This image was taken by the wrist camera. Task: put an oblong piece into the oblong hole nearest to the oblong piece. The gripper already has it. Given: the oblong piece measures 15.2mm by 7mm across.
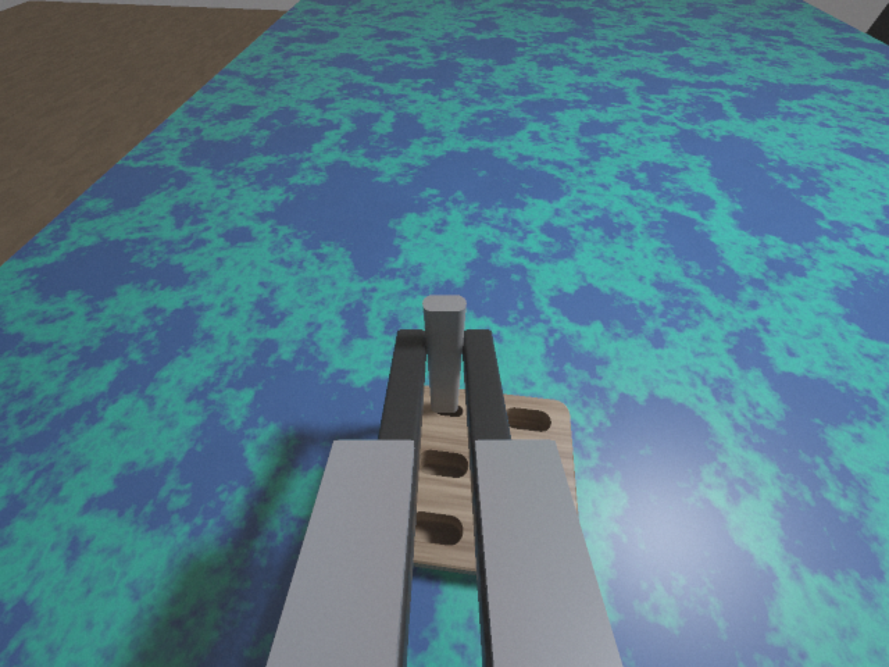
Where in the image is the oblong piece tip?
x=444, y=406
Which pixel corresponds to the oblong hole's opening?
x=449, y=410
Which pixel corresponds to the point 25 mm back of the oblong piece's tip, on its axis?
x=444, y=388
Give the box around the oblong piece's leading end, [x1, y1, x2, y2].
[431, 401, 457, 412]
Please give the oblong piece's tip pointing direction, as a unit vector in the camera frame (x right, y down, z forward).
[0.00, 0.54, 0.84]
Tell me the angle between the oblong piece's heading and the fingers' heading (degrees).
68°
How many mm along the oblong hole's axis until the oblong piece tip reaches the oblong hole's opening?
0.4 mm
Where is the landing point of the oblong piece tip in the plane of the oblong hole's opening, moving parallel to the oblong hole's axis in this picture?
x=444, y=407
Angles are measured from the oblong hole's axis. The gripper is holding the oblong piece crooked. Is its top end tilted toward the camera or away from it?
toward
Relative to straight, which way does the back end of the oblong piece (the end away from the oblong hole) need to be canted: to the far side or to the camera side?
Far side
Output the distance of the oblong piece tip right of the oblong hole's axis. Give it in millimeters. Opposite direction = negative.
-2.9
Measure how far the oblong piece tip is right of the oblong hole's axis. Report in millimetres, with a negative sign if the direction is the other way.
-2.9
